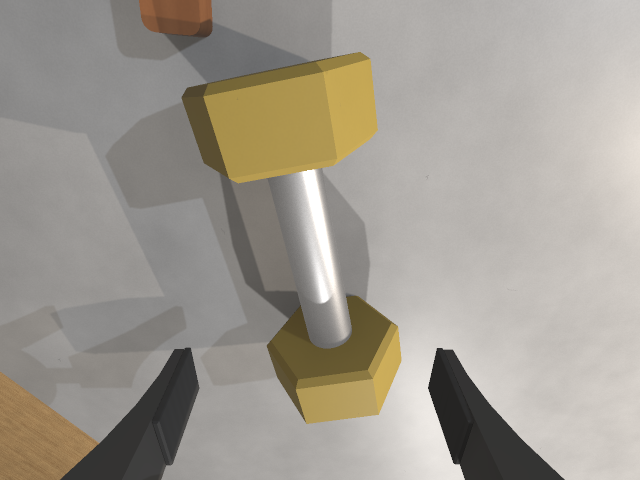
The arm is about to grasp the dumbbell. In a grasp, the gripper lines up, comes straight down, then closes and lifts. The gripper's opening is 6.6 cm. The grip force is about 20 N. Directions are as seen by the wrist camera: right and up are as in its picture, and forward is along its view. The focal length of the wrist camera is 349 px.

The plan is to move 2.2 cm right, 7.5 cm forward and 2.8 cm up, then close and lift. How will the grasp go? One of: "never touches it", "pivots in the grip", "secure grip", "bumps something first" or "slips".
bumps something first

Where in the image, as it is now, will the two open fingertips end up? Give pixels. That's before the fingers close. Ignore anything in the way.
(295, 254) and (428, 255)

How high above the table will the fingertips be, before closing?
3.0 cm

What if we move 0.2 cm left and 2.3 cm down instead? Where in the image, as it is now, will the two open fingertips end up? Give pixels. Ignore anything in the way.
(187, 452) and (423, 451)

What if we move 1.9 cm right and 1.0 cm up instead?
(262, 330) and (498, 331)

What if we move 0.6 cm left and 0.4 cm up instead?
(173, 352) and (409, 352)

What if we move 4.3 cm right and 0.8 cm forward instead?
(348, 358) and (564, 358)
